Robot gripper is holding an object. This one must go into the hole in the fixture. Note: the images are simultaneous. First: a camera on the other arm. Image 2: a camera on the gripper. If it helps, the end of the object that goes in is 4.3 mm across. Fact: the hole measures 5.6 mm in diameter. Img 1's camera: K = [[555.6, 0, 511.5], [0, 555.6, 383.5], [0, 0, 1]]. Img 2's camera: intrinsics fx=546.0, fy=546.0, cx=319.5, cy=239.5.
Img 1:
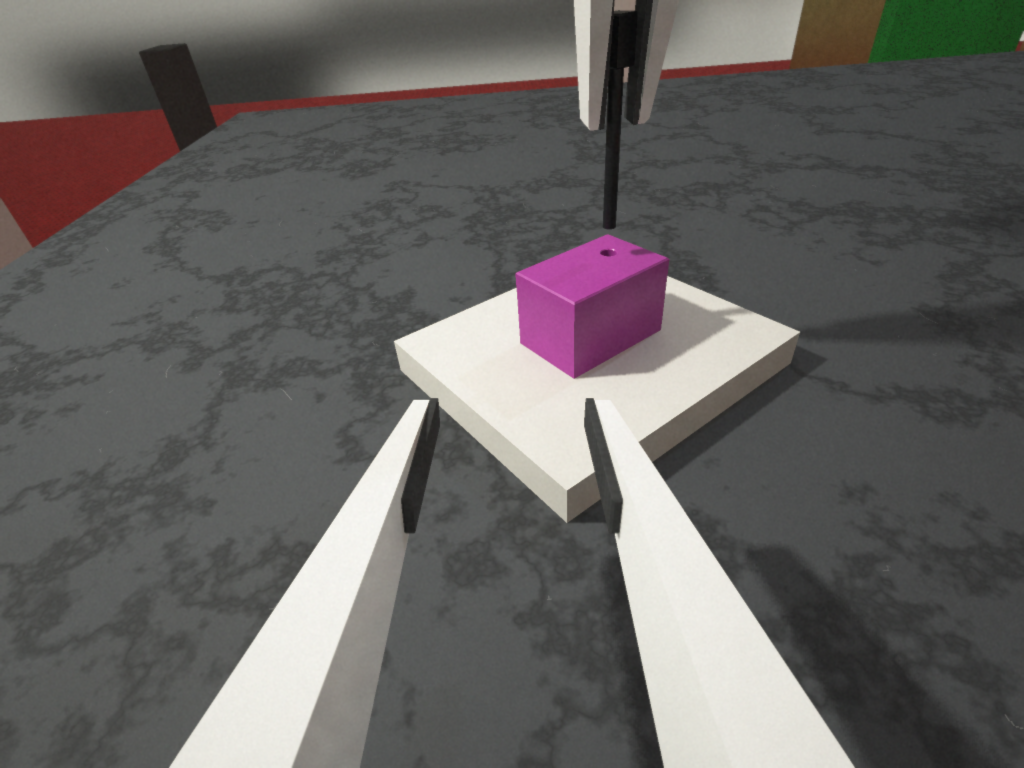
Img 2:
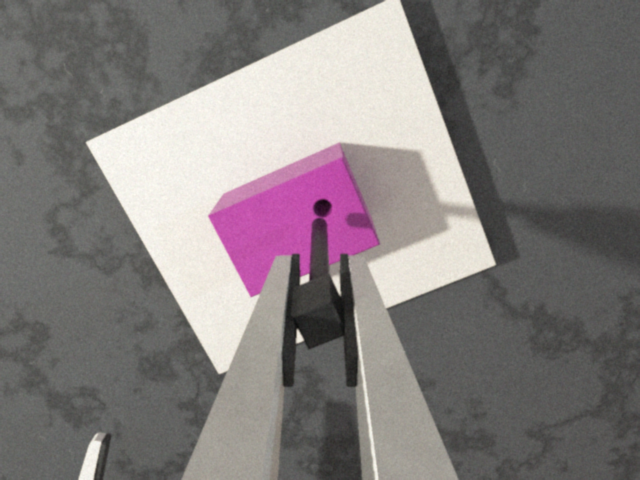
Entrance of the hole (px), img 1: (608, 252)
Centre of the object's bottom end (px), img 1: (609, 226)
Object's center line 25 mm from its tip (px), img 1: (612, 147)
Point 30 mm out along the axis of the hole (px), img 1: (612, 163)
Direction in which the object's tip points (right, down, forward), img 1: [0.07, 0.78, 0.62]
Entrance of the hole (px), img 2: (323, 208)
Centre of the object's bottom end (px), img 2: (319, 225)
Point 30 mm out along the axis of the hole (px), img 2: (323, 241)
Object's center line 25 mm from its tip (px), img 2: (319, 256)
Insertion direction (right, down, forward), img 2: [0.00, -0.32, 0.95]
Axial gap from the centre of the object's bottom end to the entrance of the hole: 10.2 mm
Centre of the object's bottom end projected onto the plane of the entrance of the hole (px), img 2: (319, 215)
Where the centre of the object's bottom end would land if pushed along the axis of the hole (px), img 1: (608, 255)

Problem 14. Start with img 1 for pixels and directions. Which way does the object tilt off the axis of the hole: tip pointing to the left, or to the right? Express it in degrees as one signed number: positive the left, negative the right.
0

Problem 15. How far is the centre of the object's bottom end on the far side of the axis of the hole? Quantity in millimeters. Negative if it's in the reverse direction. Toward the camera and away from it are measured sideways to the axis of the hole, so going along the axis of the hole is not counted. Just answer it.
-2.3

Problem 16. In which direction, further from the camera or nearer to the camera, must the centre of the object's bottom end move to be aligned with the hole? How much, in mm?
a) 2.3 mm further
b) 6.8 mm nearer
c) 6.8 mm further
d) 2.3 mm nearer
a
